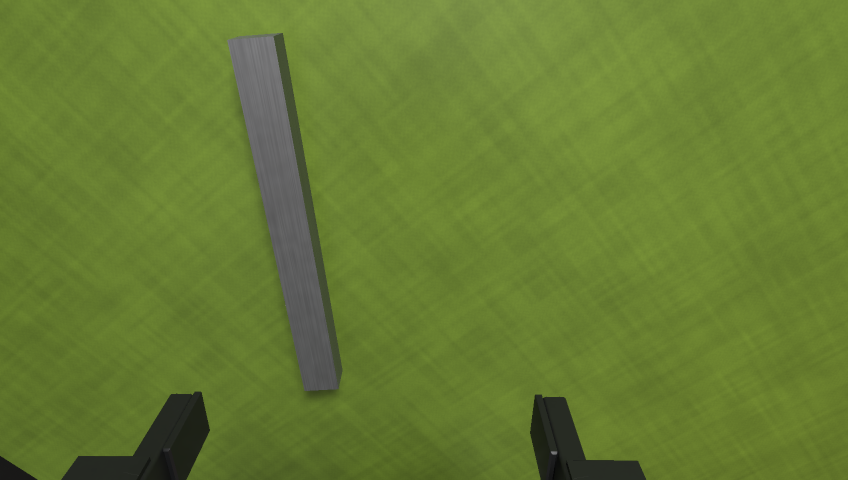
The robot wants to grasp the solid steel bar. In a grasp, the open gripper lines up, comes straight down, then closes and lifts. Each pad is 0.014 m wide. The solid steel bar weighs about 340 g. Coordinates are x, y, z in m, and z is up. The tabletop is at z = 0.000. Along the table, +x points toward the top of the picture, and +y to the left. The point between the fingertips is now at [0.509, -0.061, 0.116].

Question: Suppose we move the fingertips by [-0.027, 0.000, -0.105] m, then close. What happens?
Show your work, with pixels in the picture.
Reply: Open fingertips: [299, 293] and [488, 294]
Their height above the table: 0.011 m
Way in: a finger hits the solid steel bar at [298, 309].
Answer: A finger hits the solid steel bar on the way in.
